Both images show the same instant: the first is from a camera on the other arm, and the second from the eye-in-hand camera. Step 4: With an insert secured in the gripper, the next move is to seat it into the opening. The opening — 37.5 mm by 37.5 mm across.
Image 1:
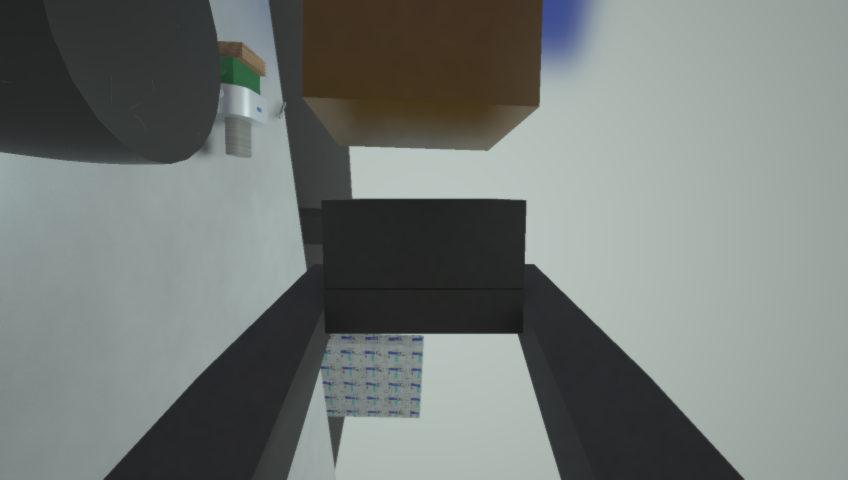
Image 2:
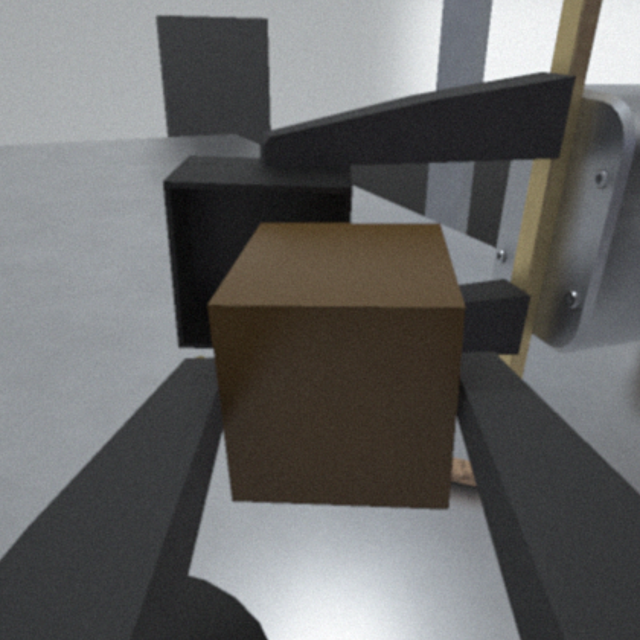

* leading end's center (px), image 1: (417, 130)
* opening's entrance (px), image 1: (423, 199)
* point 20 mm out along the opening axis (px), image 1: (423, 115)
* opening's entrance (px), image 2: (259, 273)
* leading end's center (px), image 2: (350, 305)
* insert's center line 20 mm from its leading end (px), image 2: (344, 350)
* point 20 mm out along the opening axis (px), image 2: (248, 311)
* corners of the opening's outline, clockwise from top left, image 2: (169, 187), (346, 193), (339, 348), (183, 343)
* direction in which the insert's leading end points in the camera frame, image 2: [0.09, -0.44, 0.89]
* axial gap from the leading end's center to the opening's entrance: 13.2 mm
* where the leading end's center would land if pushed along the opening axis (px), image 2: (348, 281)
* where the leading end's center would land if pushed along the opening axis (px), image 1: (417, 199)
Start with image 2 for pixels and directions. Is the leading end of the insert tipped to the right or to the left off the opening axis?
right
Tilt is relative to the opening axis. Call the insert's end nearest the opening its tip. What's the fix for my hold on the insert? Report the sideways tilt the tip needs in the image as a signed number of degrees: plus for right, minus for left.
-5°
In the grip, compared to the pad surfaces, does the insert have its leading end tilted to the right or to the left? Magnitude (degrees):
4° right
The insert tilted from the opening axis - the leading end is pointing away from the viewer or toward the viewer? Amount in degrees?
1° away
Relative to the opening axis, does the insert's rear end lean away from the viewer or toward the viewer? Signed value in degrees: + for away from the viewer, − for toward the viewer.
-1
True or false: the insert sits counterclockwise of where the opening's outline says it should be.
True.
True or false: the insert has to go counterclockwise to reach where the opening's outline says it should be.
False.
